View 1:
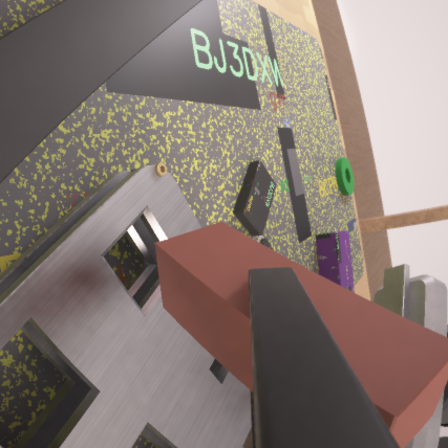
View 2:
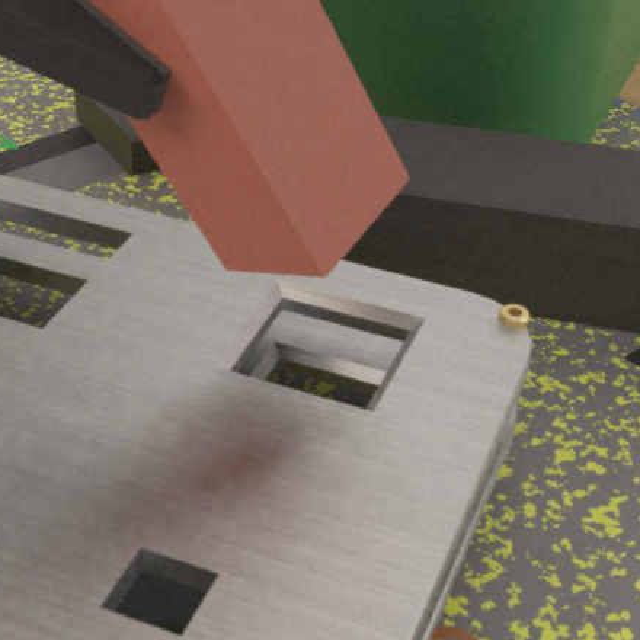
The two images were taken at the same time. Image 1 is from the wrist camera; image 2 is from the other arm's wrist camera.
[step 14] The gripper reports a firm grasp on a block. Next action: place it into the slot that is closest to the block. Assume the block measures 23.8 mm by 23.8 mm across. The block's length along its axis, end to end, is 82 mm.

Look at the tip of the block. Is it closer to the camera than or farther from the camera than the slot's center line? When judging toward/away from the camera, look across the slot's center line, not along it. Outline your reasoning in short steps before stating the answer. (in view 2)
View 2: tip at (317, 227), slot at (322, 341)
View 1: tip at (191, 264), slot at (145, 260)
Let g be the gap along the axis, d the offset away from view 2's camera, and s the offset to the right in view 2
s ≈ -2.2 mm
In view 2 it looks 18.5 mm out along the axis: 0.8 g + 0.6 d = 18.5
In view 1 it looks 14.4 mm out along the axis: 0.69 g - 0.61 d + 0.38 s = 14.4
Solving: g = 22.6 mm, d = 0.6 mm
Final answer: farther
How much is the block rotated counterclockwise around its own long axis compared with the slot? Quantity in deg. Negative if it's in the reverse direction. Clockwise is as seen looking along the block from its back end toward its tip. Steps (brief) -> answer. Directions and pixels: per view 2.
Across its tip, its midline runs from (276, 274) to (356, 182)
Matched to the slot, that would run from (293, 272) to (339, 185)
So it's rolled about 19° clockwise
Final answer: -19
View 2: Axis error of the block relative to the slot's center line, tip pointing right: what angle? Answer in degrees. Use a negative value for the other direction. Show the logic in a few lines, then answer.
Tip at (317, 227)
30 mm back along its center line: (226, 71)
If it were straight, that would be at (329, 51)
The difference has a component of 101.4 px left
At about 6.73 px/mm, that's 101.4 / 6.73 = 15.1 mm
Its back end leans asin(15.1 / 30) = 30° that way, so its tip points right
Final answer: 30
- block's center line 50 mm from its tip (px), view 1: (305, 347)
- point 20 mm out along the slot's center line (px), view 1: (188, 259)
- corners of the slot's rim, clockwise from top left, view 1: (147, 212), (178, 263), (145, 309), (107, 256)
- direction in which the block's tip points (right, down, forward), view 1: [-0.61, -0.17, 0.77]
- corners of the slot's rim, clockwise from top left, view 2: (283, 288), (411, 321), (365, 401), (228, 362)
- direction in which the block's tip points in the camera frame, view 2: [0.48, 0.68, 0.55]
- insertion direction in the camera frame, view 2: [-0.02, 0.75, 0.66]
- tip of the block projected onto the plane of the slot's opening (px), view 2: (309, 338)
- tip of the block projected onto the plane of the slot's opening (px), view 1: (142, 265)
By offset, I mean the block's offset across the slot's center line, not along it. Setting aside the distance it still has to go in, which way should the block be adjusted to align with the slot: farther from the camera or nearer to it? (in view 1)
Farther
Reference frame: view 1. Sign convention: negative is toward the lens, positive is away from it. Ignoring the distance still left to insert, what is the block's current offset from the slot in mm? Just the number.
-1.7
